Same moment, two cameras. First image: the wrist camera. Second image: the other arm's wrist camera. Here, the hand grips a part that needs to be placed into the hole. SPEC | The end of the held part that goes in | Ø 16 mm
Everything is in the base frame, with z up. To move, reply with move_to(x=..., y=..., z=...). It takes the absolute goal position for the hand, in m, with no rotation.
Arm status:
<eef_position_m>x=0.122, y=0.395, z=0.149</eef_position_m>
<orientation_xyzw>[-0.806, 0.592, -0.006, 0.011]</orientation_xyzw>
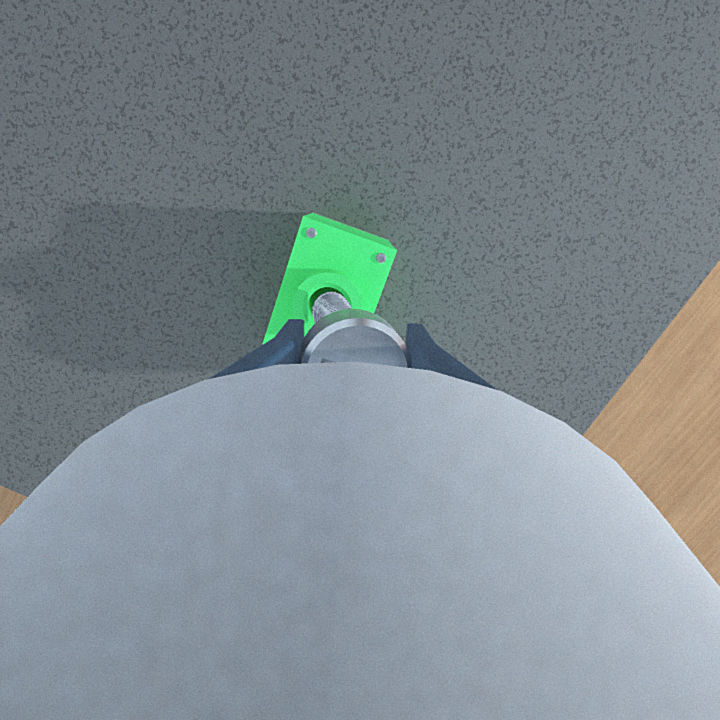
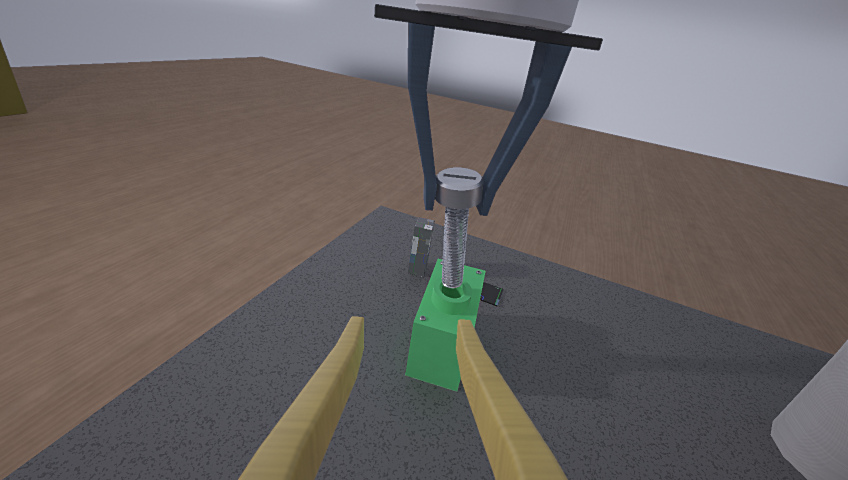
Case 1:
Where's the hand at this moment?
x=0.122, y=0.395, z=0.149
